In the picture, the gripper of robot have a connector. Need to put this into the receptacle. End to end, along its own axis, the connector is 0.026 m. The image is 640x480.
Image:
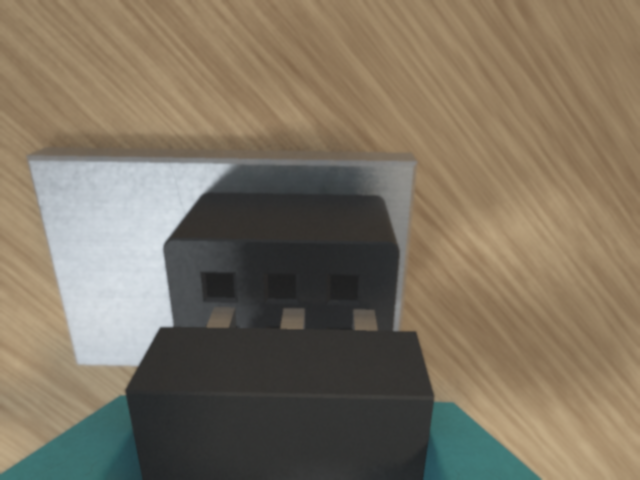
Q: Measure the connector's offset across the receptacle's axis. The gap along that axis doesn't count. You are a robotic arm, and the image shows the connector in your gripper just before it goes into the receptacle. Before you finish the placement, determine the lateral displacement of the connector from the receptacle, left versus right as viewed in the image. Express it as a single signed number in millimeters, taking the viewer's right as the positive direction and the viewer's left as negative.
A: +3.1 mm
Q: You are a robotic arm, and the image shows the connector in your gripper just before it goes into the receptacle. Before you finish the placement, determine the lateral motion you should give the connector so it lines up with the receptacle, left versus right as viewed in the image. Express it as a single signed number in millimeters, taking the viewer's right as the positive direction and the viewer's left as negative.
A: -3.1 mm
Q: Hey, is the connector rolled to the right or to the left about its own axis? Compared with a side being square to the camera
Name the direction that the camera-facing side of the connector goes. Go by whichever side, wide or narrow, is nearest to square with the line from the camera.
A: left
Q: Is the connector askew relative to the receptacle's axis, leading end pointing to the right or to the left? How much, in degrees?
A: 0°
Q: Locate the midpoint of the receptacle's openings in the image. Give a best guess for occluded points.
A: (282, 315)
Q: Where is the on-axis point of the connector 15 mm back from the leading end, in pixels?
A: (288, 406)
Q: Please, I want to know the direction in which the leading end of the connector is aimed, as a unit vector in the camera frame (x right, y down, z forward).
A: [0.02, -0.41, 0.91]
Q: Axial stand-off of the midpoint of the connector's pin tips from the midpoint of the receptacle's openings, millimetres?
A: 9.4 mm
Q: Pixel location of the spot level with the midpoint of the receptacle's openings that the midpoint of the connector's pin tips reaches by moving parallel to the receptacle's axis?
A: (298, 316)
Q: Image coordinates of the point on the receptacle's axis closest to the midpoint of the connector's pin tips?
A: (277, 344)
